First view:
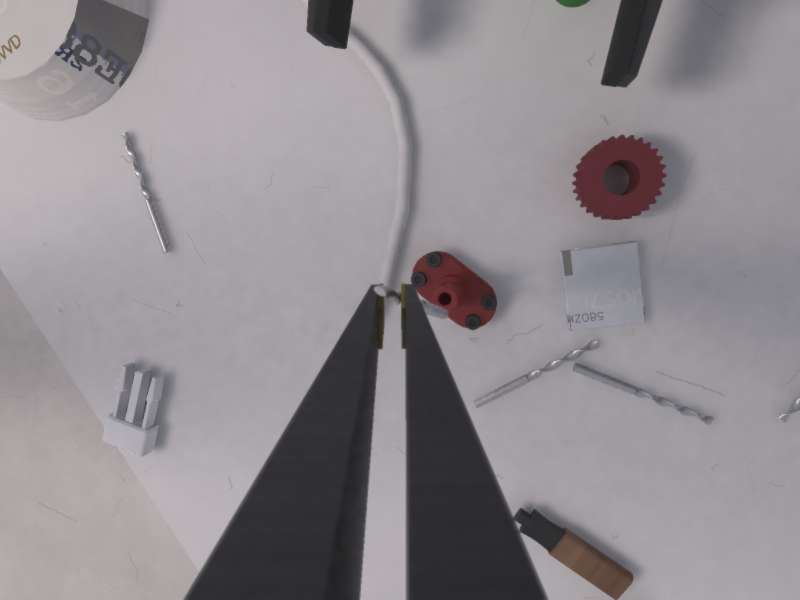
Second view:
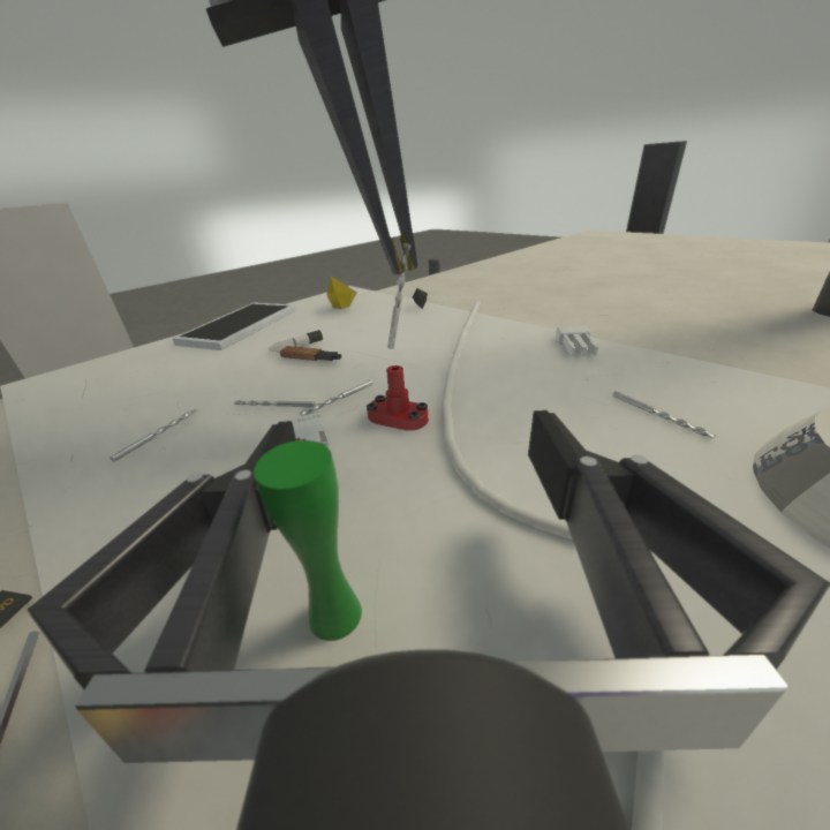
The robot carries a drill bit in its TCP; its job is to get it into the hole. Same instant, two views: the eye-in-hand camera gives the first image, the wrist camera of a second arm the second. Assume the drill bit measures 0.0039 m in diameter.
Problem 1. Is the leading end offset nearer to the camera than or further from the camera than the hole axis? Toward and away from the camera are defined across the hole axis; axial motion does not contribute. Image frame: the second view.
Further
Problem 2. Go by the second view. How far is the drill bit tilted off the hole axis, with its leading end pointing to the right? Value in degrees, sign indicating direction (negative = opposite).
-12
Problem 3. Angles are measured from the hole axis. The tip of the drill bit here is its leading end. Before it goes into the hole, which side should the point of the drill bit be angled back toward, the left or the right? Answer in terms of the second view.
It should be angled back toward the right.
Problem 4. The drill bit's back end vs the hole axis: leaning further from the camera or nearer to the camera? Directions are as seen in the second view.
Nearer
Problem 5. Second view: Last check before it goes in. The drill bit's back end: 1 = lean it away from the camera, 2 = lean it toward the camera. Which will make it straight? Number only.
1
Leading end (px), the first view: [443, 313]
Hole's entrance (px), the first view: [444, 299]
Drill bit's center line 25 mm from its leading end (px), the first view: [422, 306]
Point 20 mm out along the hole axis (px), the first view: [438, 307]
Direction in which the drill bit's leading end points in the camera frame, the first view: [0.35, 0.12, 0.93]
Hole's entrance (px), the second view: [394, 368]
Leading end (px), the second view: [390, 347]
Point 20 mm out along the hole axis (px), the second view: [391, 335]
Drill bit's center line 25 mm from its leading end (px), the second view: [396, 309]
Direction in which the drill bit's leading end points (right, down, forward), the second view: [-0.15, 0.70, 0.70]
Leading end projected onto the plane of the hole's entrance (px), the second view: [392, 366]
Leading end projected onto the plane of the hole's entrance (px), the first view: [447, 308]
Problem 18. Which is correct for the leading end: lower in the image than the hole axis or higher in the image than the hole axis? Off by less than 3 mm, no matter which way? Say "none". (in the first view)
Lower
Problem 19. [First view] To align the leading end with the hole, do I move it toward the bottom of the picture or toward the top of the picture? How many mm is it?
4 mm up
